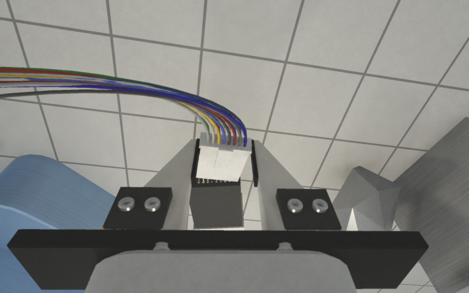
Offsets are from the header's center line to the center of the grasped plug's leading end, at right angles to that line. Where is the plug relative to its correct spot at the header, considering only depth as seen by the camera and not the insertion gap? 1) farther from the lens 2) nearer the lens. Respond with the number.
2
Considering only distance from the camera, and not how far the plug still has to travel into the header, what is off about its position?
It is too close to the camera
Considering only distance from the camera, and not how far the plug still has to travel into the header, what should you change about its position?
Move it farther from the camera
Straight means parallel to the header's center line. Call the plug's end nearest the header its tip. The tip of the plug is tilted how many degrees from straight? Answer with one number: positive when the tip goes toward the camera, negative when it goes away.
-18°
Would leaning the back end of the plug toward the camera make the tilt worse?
Yes
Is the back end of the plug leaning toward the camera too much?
Yes
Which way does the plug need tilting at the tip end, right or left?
Right
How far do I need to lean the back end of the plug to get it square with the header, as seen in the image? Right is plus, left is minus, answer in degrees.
-11°
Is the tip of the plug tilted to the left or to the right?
The tip is tilted to the left.
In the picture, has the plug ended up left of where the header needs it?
No
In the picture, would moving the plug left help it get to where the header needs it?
Yes
